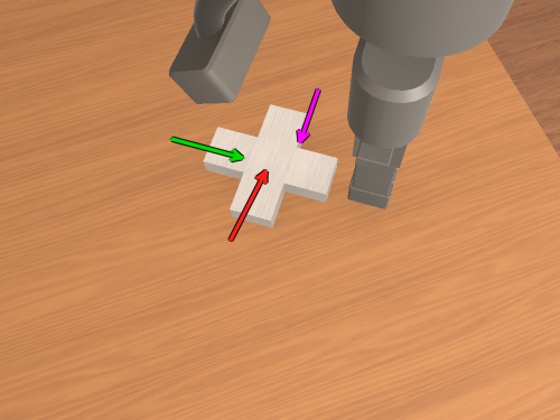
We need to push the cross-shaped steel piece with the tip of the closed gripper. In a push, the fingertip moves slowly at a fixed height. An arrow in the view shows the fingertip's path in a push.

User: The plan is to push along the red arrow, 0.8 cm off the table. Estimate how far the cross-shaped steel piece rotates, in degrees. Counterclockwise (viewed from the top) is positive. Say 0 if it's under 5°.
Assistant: 0
